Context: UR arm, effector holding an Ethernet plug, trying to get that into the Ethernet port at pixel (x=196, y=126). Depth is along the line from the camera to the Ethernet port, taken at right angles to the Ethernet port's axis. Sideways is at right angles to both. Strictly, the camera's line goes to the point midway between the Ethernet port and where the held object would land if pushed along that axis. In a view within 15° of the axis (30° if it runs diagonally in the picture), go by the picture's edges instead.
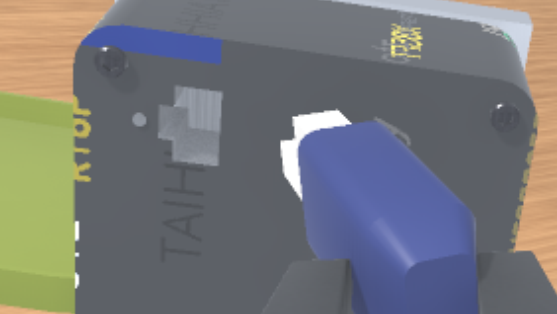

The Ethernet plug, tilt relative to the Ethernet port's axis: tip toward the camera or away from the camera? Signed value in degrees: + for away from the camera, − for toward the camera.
+8
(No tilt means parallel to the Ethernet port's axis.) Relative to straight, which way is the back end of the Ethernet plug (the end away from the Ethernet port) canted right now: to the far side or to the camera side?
Camera side
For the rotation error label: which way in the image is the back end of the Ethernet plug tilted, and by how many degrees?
Right, 17°
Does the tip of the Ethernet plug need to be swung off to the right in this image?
Yes.
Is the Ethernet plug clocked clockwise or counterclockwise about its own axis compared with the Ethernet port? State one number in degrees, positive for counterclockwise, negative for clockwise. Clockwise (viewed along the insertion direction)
+11
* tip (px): (319, 151)
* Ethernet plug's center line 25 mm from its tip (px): (369, 214)
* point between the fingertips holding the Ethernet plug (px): (413, 267)
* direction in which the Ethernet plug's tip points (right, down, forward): [-0.37, -0.45, 0.81]
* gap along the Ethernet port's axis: 11.3 mm
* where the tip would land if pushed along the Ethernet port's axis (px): (323, 125)
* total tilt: 18°
